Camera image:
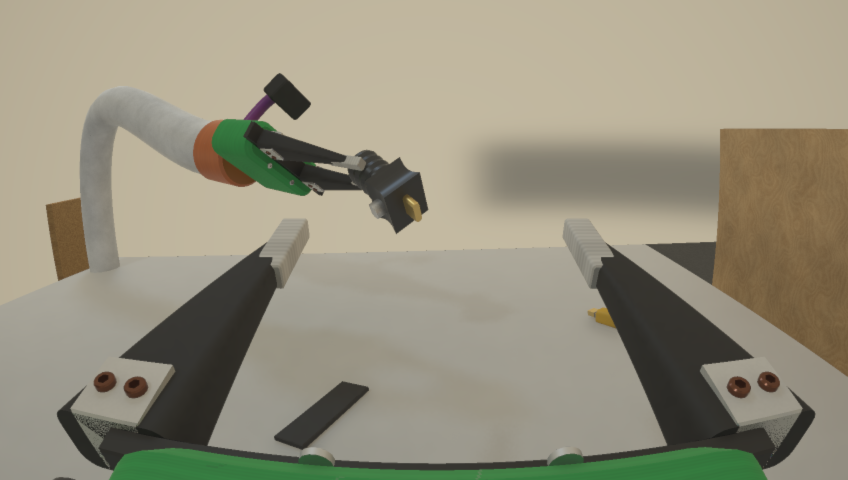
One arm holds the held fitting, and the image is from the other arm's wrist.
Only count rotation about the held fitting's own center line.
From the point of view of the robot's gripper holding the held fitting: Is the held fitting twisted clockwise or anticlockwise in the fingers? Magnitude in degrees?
19° anticlockwise
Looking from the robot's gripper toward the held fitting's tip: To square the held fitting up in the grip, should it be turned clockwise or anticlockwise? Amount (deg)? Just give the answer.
19° clockwise
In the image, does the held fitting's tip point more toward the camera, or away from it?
toward
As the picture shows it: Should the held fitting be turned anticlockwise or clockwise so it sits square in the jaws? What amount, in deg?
19° anticlockwise
